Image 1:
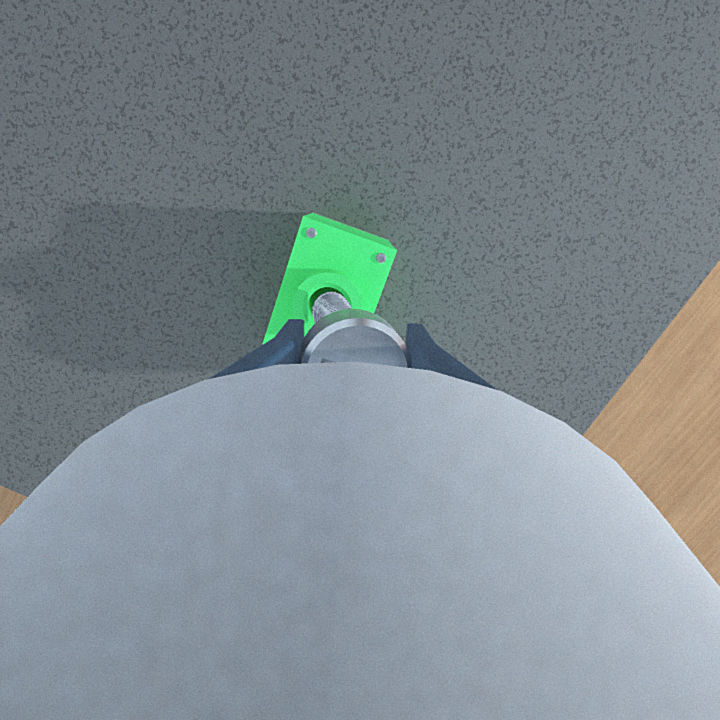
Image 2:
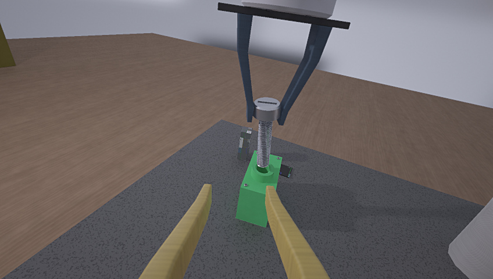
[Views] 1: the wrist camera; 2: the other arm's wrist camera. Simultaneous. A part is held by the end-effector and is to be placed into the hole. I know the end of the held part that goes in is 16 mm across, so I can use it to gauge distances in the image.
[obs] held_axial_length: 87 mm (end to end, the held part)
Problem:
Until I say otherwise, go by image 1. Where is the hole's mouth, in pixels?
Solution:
[327, 307]
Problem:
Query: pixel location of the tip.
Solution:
[331, 310]
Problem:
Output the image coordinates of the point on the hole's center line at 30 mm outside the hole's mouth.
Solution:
[324, 322]
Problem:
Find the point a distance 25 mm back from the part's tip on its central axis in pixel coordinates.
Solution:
[336, 324]
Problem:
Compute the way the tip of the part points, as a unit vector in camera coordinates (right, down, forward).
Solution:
[-0.13, -0.28, 0.95]
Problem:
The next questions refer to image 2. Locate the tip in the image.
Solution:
[262, 163]
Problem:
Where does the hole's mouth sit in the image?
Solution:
[263, 167]
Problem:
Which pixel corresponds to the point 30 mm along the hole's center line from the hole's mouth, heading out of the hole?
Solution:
[267, 149]
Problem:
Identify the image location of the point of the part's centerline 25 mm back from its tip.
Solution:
[263, 148]
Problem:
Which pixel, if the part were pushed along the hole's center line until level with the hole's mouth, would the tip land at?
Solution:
[261, 167]
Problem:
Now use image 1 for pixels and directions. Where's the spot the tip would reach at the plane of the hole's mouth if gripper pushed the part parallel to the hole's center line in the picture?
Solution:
[331, 307]
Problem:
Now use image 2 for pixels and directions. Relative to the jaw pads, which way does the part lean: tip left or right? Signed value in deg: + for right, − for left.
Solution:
8
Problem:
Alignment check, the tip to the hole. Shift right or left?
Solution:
right
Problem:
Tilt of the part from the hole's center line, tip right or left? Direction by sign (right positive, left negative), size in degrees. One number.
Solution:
6
